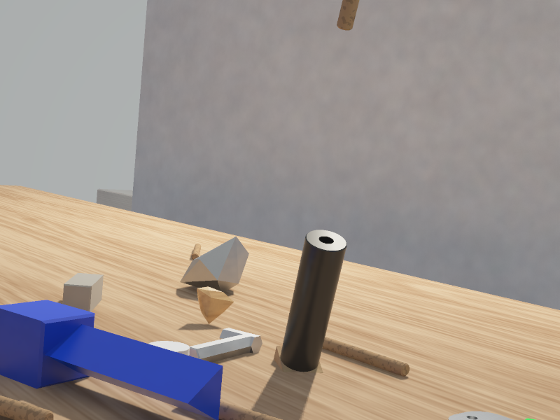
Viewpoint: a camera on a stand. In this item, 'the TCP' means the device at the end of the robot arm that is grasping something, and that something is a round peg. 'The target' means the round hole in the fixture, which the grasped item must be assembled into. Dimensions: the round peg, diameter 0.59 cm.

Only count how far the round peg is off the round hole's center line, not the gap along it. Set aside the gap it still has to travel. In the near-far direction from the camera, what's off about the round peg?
It's too far from the camera.
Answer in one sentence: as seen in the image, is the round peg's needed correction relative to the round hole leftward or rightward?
Its needed correction is rightward.
